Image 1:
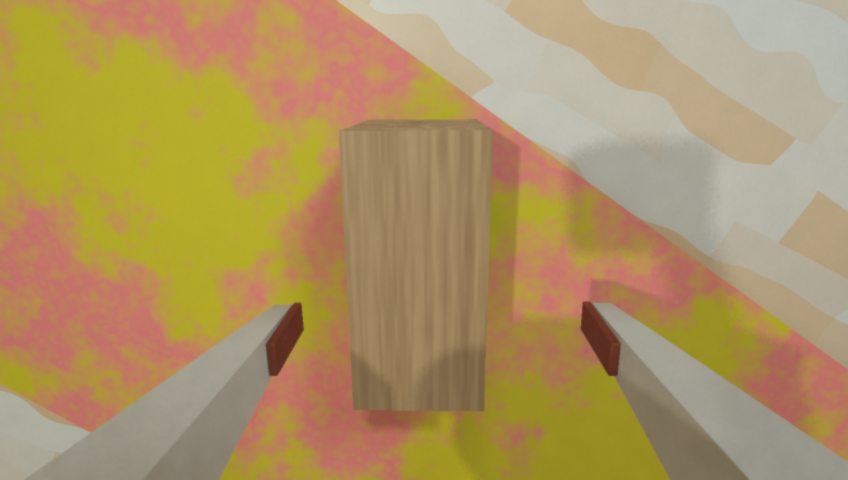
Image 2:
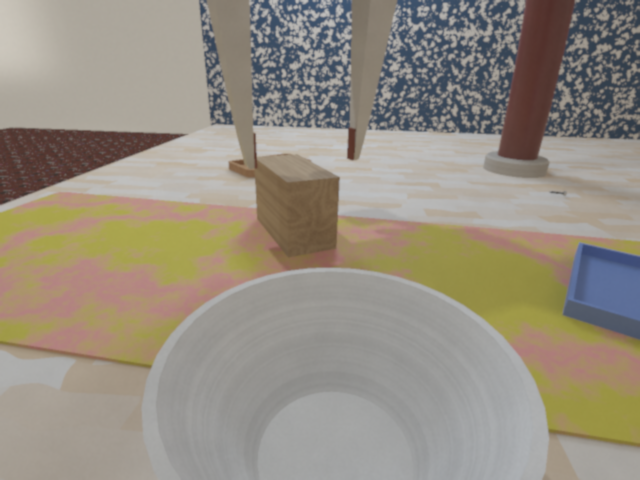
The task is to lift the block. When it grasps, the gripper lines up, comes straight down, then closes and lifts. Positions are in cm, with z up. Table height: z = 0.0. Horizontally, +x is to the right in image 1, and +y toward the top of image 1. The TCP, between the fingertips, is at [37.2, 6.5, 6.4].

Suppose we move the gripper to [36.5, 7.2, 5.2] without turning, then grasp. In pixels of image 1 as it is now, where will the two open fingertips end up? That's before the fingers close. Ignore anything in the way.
[288, 282] and [549, 280]

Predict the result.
It's held firmly, and lifts cleanly.

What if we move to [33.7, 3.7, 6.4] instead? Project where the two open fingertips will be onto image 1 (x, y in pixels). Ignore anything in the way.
[198, 396] and [459, 396]

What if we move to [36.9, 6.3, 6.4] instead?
[293, 323] and [569, 322]
